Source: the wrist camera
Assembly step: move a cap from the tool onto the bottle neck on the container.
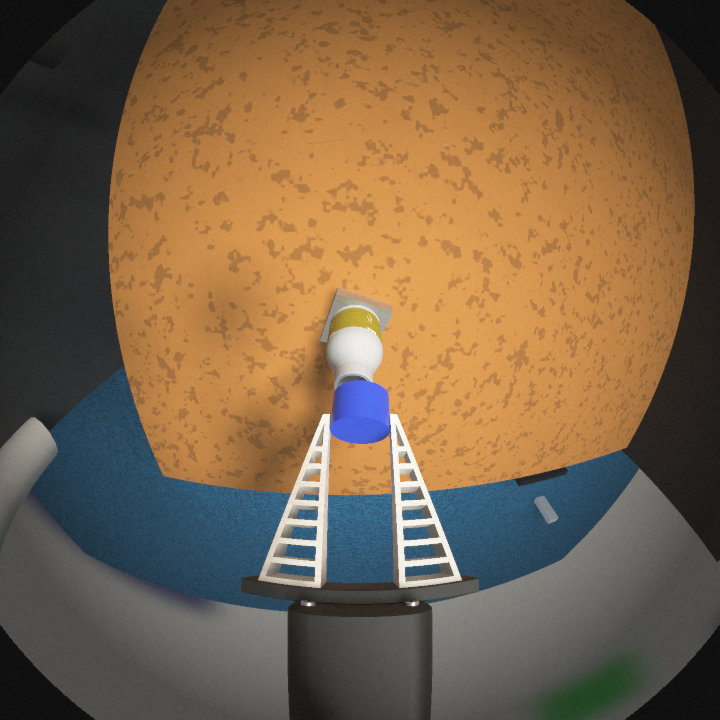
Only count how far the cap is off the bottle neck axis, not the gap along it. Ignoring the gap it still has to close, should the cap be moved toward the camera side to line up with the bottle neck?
No

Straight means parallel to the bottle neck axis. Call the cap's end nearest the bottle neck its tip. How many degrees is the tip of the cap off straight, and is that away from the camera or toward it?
9.2°, toward the camera

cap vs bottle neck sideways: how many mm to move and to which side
4.1 mm, left

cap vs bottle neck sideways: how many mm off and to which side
4.1 mm, right

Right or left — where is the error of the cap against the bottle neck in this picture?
Right

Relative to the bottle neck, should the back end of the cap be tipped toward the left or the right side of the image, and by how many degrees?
Toward the right side, 2.4 degrees
